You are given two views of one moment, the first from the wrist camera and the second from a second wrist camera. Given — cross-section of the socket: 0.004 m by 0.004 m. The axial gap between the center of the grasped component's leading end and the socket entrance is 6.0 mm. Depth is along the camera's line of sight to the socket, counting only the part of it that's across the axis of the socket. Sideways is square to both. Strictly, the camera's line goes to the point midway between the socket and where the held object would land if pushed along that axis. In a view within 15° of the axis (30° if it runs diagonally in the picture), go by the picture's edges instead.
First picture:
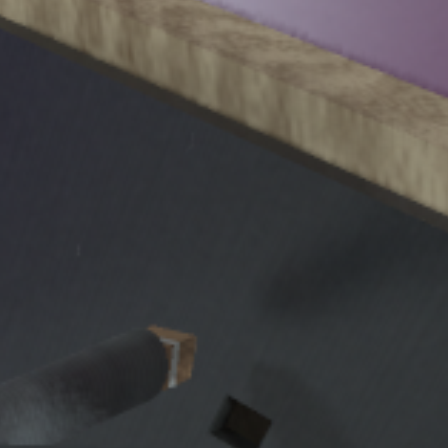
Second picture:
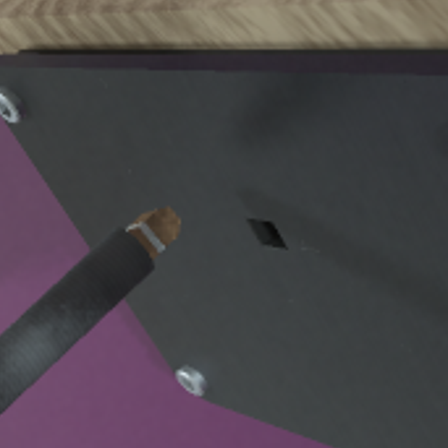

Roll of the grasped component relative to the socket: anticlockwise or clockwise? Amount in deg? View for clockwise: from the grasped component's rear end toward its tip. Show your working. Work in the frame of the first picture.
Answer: Across its tip, its midline runs from (182, 357) to (184, 335)
Matched to the socket, that would run from (178, 356) to (188, 336)
So it's rolled about 17° anticlockwise
So: Anticlockwise, 17 degrees
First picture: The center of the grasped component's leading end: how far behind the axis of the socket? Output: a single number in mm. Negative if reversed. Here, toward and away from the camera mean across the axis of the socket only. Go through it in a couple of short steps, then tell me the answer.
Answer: The first picture: tip at (183, 346), socket at (238, 428)
The second picture: tip at (170, 214), socket at (267, 235)
Let g be the gap along the axis, d the offset away from the first picture's camera, and s the offset downward in the first picture
s ≈ -7.8 mm
In the first picture it looks 0.1 mm out along the axis: 0.6 g + 0.8 d + 0.04 s = 0.1
In the second picture it looks 5.0 mm out along the axis: 0.9 g + 0.4 d - 0.16 s = 5.0
Solving: g = 5.9 mm, d = -3.9 mm
So: -3.9
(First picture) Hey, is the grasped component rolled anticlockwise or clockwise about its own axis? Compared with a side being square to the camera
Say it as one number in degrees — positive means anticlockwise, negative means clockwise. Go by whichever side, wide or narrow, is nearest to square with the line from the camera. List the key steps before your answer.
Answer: Across its tip, its midline runs from (182, 357) to (184, 335)
Square to the camera, that would run from (189, 357) to (178, 335)
So it's rolled about 35° clockwise
So: -35
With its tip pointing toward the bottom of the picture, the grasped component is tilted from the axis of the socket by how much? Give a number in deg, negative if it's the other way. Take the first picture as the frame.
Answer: 1
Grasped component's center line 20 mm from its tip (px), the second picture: (38, 338)
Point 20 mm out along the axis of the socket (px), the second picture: (140, 363)
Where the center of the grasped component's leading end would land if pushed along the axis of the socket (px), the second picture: (208, 177)
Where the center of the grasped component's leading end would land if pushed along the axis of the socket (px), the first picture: (228, 325)
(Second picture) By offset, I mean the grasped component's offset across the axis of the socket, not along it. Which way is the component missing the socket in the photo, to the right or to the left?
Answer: It's missing it to the left.
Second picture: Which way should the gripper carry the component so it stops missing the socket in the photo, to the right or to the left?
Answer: It should carry it to the right.
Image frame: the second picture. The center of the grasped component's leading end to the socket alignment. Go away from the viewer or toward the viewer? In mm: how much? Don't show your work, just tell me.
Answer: Away, 0.5 mm
